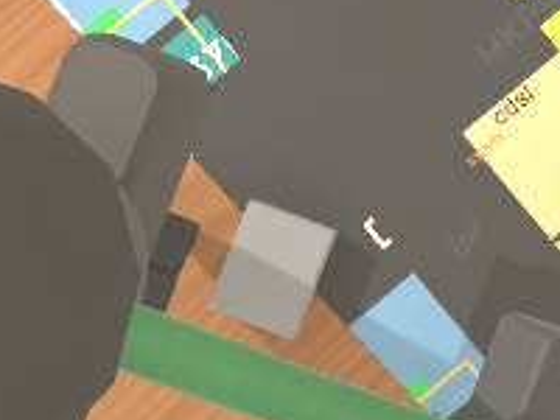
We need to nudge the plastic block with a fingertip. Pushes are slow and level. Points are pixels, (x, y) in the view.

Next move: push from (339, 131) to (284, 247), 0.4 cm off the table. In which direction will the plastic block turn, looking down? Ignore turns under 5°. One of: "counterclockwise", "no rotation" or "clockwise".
no rotation
